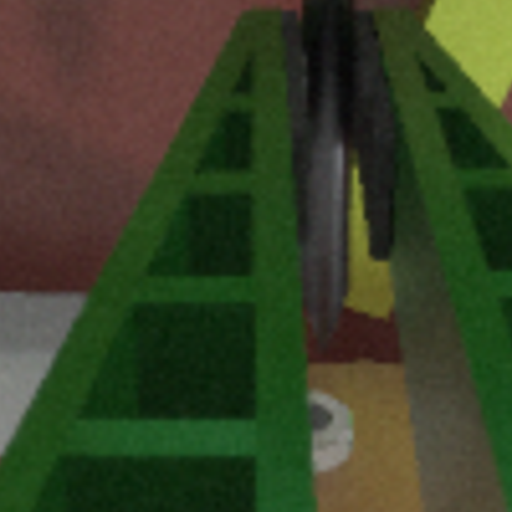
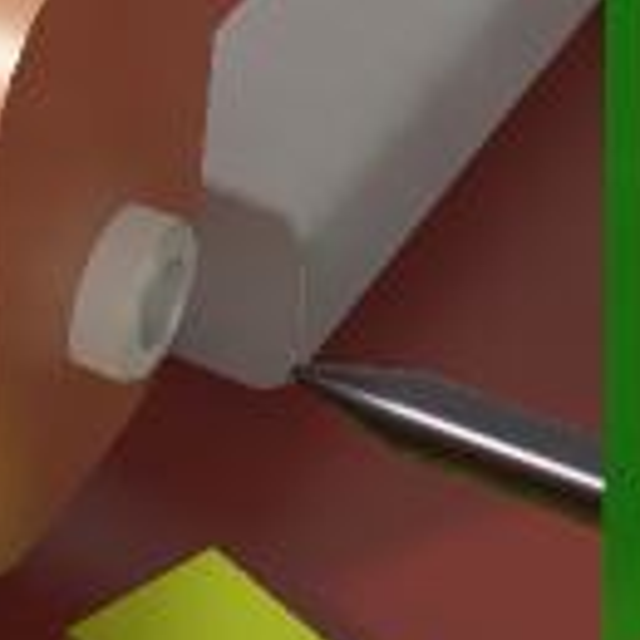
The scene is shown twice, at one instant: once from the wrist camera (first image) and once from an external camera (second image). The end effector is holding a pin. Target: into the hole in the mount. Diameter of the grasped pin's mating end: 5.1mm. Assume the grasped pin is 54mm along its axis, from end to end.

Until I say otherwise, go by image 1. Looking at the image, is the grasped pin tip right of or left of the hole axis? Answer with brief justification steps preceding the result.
Tip at [323, 349], hole at [304, 417]
Gap along the axis ≈ 9.5 mm
Pushed straight in, it lands at [322, 420]
Its miss has a component of 17.3 px right
Scale that way ≈ 9.31 px/mm
Offset = 17.3 / 9.31 = 1.9 mm
Final answer: Right
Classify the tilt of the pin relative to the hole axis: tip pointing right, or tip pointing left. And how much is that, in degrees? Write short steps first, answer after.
Tip at [323, 349]
30 mm back along its center line: [328, 88]
If it were straight, that would be at [328, 88]
The difference has a component of 0.0 px right
At about 10.6 px/mm, that's 0.0 / 10.6 = 0.0 mm
Its back end leans asin(0.0 / 30) = 0° that way
Final answer: 0°
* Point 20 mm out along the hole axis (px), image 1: [306, 261]
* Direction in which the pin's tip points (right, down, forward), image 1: [0.01, 0.93, 0.36]
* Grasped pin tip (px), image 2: [292, 368]
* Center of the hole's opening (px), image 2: [161, 304]
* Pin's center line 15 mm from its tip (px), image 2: [527, 456]
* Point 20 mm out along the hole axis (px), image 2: [467, 418]
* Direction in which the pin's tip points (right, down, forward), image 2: [-0.89, -0.34, 0.31]
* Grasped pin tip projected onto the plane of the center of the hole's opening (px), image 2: [148, 314]
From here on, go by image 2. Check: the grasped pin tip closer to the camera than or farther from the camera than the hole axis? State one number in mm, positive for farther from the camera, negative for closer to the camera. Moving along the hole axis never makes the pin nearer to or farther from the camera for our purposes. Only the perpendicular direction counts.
-1.7
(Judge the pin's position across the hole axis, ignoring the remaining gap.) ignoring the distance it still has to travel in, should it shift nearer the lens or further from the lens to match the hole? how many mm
further from the lens, 1.7 mm
